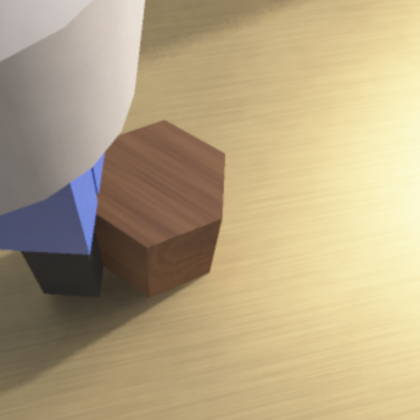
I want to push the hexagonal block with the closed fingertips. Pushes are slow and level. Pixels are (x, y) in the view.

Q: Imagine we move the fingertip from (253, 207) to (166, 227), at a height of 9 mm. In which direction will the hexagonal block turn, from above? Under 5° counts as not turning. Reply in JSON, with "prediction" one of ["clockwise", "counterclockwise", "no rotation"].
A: {"prediction": "no rotation"}
